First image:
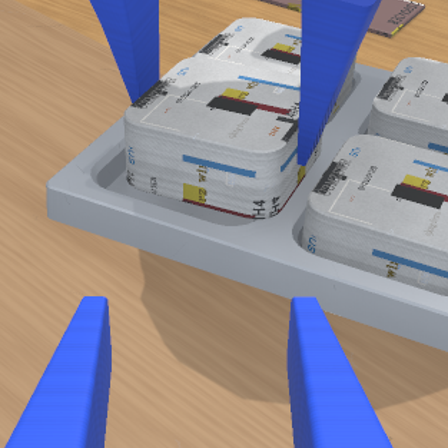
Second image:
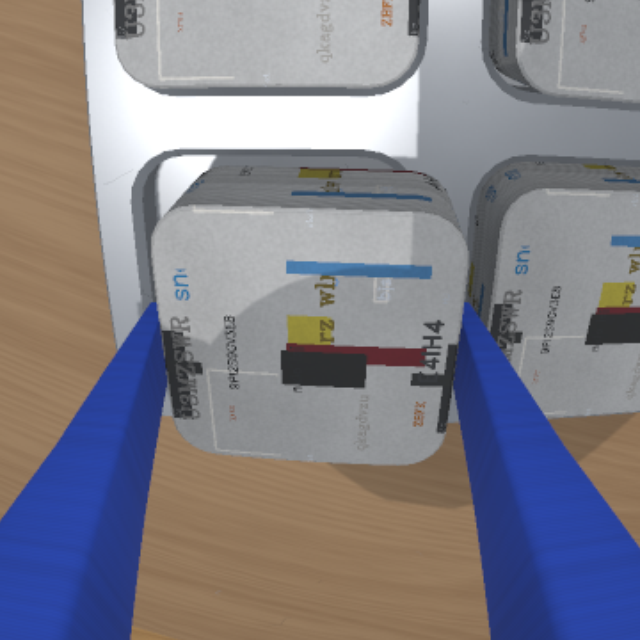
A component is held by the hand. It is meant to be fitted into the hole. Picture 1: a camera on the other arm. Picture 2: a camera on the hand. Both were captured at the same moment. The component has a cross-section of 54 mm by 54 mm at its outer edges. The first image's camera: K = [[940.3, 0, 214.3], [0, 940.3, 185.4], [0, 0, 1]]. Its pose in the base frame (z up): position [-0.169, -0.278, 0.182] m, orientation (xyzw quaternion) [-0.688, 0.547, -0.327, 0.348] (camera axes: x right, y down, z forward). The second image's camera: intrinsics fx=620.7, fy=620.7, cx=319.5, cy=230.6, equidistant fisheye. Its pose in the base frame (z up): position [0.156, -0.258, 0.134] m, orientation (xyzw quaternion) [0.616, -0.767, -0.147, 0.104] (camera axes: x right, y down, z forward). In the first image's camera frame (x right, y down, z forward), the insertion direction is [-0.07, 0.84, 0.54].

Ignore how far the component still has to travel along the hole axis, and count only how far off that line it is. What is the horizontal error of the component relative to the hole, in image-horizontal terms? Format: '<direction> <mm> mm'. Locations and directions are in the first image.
right 9 mm

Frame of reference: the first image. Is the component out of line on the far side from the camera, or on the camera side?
On the camera side, 3 mm.

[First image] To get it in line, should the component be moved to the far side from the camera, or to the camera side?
To the far side from the camera, 3 mm.

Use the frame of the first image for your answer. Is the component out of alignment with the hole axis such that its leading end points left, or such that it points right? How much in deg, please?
Right, 3°
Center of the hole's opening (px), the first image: (199, 162)
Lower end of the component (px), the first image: (226, 164)
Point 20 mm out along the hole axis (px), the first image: (203, 111)
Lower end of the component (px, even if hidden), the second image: (317, 289)
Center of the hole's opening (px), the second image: (273, 285)
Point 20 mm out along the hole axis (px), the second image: (264, 331)
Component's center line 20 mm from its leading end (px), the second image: (308, 338)
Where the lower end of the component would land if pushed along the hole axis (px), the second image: (317, 285)
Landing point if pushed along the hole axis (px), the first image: (225, 169)
